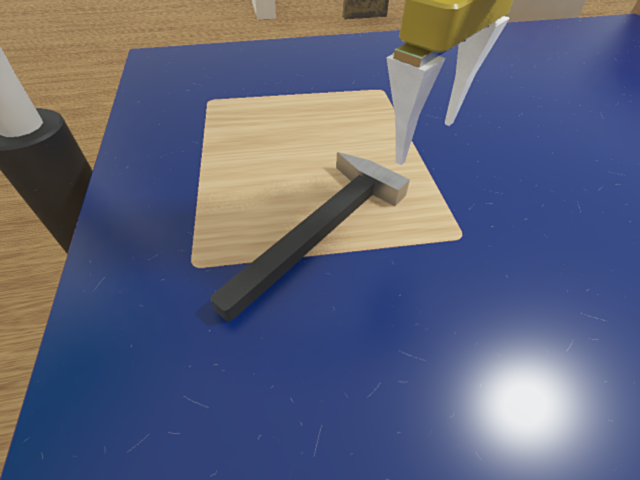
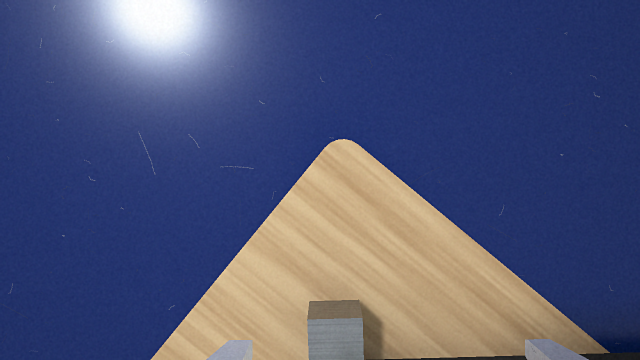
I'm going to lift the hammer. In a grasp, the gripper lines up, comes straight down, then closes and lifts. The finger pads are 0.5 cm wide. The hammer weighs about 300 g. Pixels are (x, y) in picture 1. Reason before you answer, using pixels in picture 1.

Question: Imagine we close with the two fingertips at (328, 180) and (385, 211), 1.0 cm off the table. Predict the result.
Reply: Way in: clear.
The fingers overlap it by 0.6 cm from their tips.
Width at the pads: 1.9 cm
Once gripped, the pads press on it head-on.
Weight: about 300 g
Center of mass: (366, 185), 1.8 cm horizontally from the middle of where it's gripped
The pads can hold that.
Answer: It's held firmly, and lifts cleanly.
